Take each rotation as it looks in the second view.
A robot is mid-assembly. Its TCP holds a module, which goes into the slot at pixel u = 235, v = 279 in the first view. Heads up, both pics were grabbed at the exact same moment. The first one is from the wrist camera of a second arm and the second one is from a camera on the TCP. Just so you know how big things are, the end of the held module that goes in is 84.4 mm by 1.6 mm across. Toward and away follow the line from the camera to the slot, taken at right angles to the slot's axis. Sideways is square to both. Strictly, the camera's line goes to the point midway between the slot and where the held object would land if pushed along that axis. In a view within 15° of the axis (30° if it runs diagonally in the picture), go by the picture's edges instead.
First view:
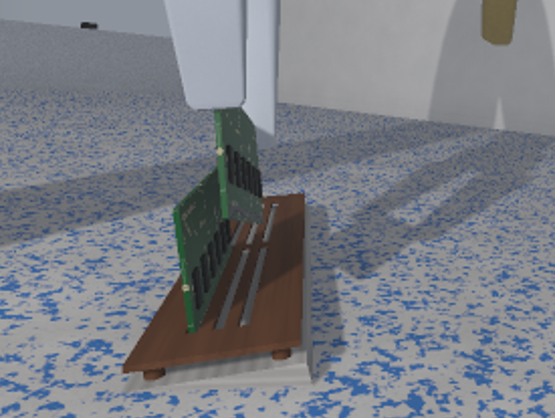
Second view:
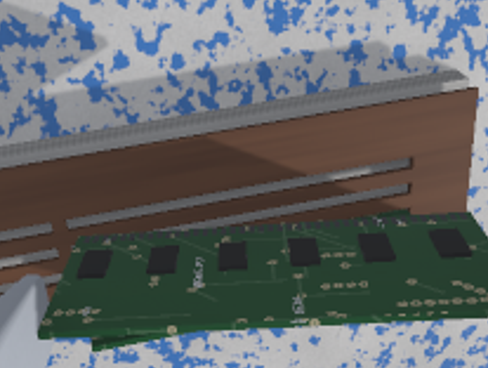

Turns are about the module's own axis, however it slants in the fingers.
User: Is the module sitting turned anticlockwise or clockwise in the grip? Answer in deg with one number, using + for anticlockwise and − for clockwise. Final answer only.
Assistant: 0

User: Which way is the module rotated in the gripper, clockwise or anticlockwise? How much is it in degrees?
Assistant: 0°
